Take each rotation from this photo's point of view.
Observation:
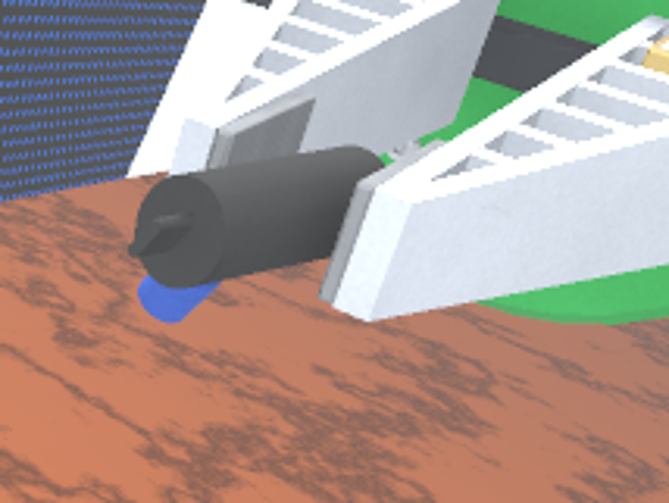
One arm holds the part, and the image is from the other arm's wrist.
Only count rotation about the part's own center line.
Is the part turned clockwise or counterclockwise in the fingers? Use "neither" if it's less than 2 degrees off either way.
Clockwise
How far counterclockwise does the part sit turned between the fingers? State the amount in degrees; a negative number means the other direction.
-28
